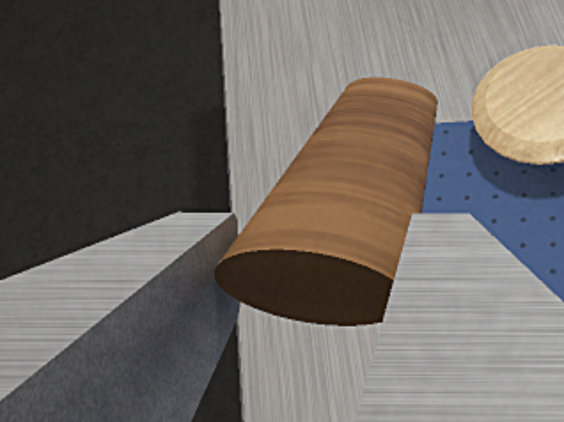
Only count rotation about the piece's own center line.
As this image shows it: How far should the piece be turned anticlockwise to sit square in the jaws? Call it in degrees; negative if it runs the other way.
9

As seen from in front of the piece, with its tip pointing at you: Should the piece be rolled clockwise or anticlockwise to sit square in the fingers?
clockwise
